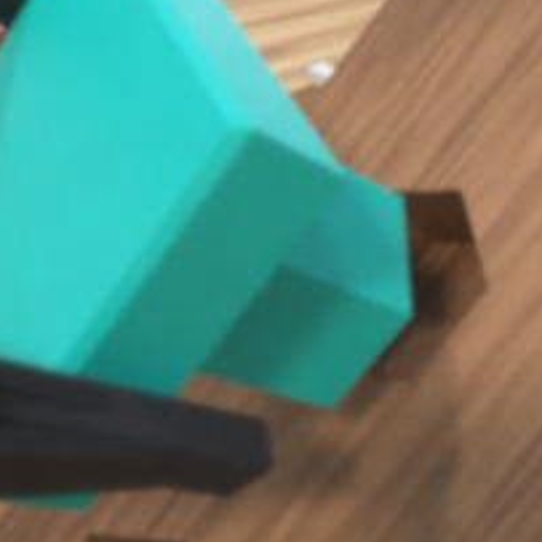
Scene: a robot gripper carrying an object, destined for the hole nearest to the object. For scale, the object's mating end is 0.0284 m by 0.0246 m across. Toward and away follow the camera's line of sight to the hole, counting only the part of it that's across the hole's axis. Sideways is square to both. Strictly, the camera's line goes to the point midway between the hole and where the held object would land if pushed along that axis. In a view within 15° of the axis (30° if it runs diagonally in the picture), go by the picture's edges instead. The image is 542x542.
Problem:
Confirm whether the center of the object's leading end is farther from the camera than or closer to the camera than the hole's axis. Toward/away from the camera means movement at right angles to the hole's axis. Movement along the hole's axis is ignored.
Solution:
Closer

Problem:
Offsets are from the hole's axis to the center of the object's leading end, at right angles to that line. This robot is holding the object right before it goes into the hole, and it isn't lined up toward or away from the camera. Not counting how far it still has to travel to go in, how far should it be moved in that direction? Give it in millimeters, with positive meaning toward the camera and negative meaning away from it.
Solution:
-4.3 mm

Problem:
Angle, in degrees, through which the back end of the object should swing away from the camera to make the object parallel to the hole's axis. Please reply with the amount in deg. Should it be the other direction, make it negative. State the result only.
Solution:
-4

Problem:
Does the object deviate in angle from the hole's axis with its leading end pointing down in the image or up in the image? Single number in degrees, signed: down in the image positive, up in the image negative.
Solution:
-8

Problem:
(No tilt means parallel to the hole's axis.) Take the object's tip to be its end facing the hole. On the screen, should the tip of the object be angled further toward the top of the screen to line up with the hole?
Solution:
No

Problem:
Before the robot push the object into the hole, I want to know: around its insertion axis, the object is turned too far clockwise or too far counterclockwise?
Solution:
Too far clockwise

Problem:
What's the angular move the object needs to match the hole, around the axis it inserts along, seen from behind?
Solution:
11 degrees counterclockwise
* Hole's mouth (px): (390, 282)
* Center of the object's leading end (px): (326, 291)
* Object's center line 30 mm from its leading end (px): (92, 200)
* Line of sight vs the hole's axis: 42°
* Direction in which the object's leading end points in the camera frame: [0.60, 0.19, 0.77]
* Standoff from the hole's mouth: 13.3 mm
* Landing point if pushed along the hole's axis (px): (390, 330)
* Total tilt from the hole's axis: 8°
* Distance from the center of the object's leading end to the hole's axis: 6.7 mm
